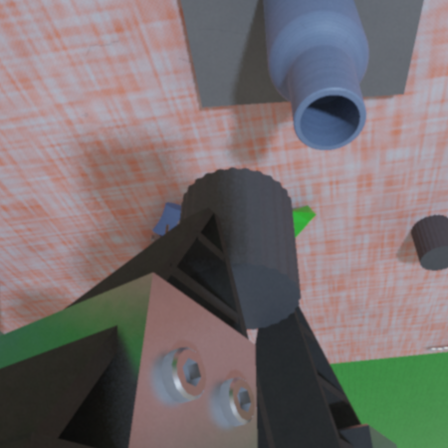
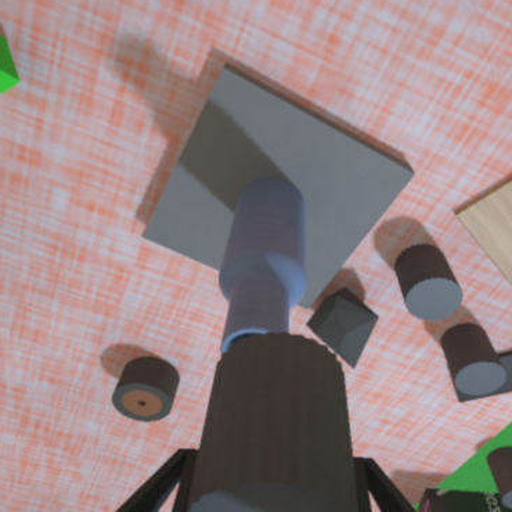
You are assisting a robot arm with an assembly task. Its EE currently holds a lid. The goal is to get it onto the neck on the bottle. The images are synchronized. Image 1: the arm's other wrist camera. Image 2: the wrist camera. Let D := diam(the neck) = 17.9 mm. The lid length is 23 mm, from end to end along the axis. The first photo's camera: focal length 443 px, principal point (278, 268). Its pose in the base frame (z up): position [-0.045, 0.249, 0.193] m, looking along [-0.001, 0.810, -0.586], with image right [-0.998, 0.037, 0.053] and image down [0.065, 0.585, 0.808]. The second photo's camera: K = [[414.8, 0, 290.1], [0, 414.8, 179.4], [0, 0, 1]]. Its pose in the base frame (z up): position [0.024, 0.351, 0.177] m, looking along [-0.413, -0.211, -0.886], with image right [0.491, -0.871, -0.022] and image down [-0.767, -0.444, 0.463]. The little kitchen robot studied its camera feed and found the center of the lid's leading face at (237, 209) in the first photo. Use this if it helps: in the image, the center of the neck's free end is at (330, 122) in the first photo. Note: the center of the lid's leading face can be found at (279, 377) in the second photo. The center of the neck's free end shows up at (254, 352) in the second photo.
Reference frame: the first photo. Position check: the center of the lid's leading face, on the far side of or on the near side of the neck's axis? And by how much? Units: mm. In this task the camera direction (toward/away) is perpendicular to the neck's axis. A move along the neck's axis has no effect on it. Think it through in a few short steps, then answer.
The first photo: leading end at (237, 209), neck at (330, 122)
The second photo: leading end at (279, 377), neck at (254, 352)
Let g be the gap along the axis, d the offset away from the first photo's camera, and s the offset to the right in the first photo
s ≈ -23.1 mm
In the first photo it looks 13.1 mm out along the axis: 0.6 g + 0.79 d + 0.13 s = 13.1
In the second photo it looks 3.8 mm out along the axis: 0.77 g - 0.21 d + 0.6 s = 3.8
Solving: g = 23.6 mm, d = 2.5 mm
Answer: 2.5 mm to the far side
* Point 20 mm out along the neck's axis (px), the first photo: (341, 178)
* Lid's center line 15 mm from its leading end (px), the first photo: (237, 264)
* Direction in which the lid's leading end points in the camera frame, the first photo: [-0.05, -0.81, 0.59]
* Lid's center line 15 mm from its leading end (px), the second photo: (275, 464)
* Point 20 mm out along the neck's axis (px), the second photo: (244, 428)
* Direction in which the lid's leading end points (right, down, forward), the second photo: [0.02, -0.46, 0.89]
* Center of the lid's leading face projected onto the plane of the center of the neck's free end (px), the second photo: (284, 289)
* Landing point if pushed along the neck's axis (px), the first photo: (237, 140)
